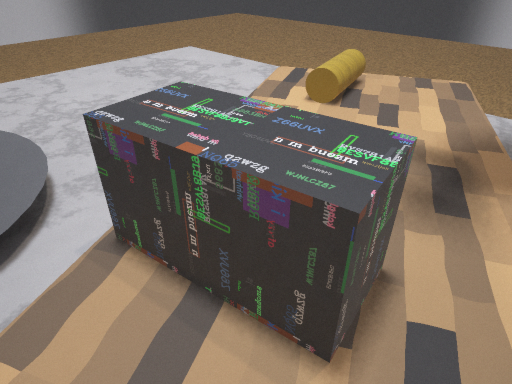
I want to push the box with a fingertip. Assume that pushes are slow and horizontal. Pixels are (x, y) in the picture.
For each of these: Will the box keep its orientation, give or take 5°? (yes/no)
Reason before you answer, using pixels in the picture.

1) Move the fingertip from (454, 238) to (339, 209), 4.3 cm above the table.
Center of mass: (241, 195)
Looking along the push, its line passes 0.1 cm left of the center of mass.
That leaves almost no lever to turn it.
Answer: yes
